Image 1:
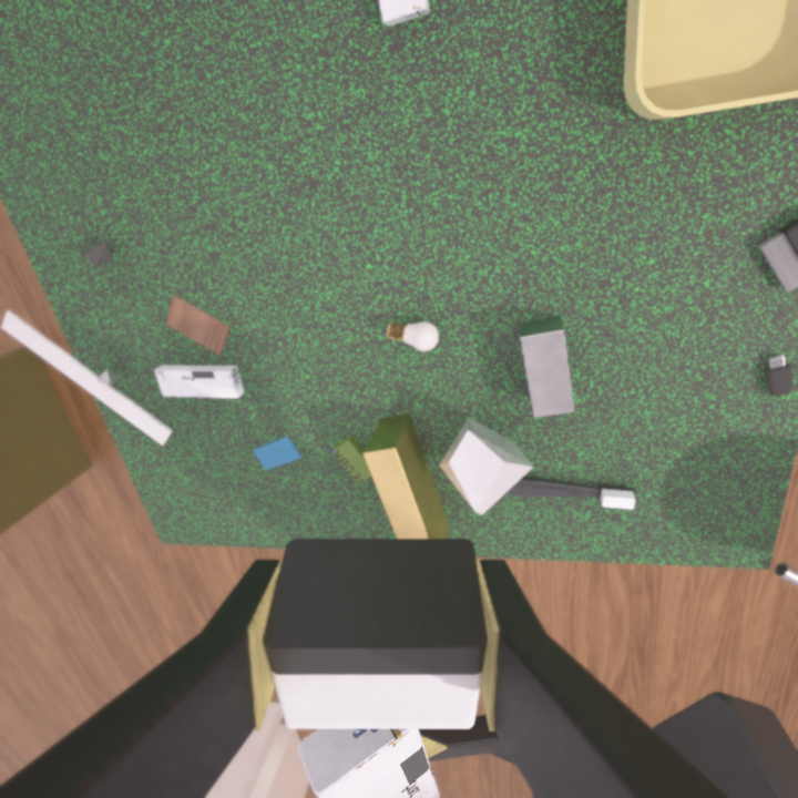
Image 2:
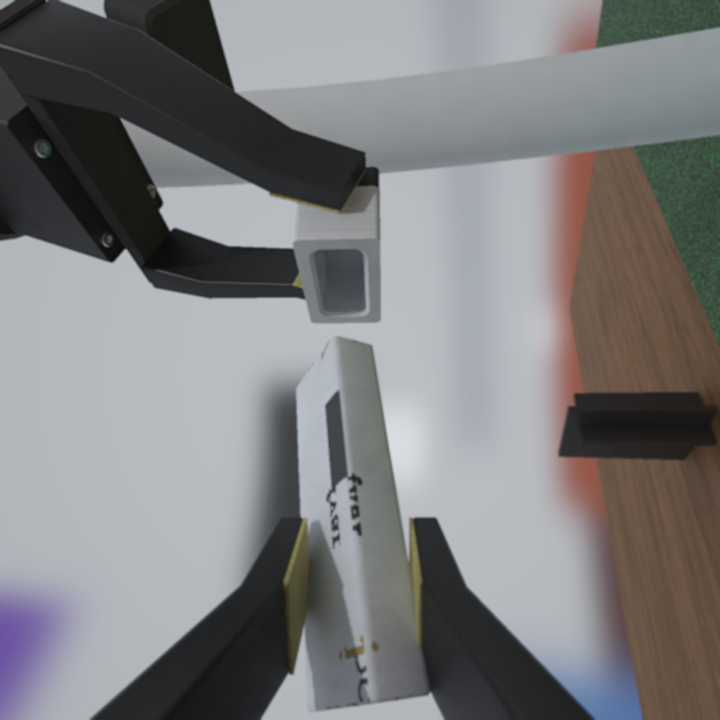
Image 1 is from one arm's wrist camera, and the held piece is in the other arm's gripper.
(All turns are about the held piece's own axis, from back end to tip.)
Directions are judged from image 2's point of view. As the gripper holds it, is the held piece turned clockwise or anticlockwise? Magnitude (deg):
clockwise, 30°
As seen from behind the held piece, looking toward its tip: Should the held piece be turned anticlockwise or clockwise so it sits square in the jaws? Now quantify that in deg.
anticlockwise, 30°
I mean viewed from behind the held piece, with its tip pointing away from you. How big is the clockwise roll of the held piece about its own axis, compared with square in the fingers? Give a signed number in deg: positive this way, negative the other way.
+30
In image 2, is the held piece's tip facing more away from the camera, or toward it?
away
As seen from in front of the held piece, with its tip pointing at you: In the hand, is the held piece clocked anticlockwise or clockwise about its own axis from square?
anticlockwise
